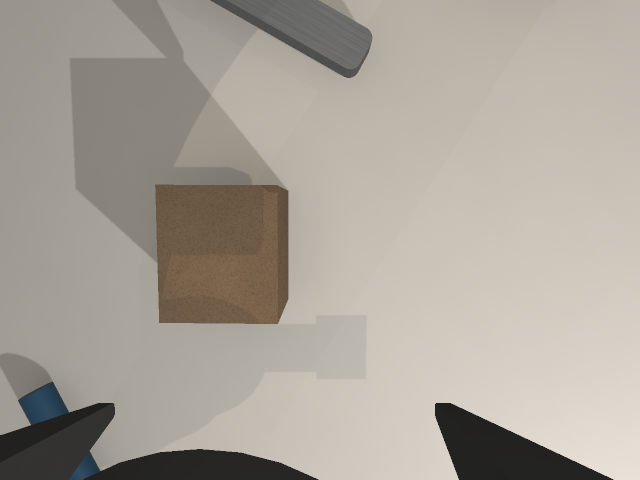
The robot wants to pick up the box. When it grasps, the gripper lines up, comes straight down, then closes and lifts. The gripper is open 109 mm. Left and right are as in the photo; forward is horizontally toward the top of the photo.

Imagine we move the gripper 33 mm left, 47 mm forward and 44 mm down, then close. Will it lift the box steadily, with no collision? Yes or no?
No

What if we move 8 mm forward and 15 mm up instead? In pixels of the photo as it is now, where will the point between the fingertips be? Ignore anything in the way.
(266, 407)

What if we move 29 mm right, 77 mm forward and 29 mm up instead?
(371, 172)

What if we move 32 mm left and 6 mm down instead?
(186, 399)

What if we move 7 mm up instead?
(270, 420)

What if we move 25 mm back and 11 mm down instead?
(278, 458)

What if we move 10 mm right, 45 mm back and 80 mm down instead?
(312, 412)

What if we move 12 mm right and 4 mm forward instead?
(308, 397)

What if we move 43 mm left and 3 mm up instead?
(144, 413)
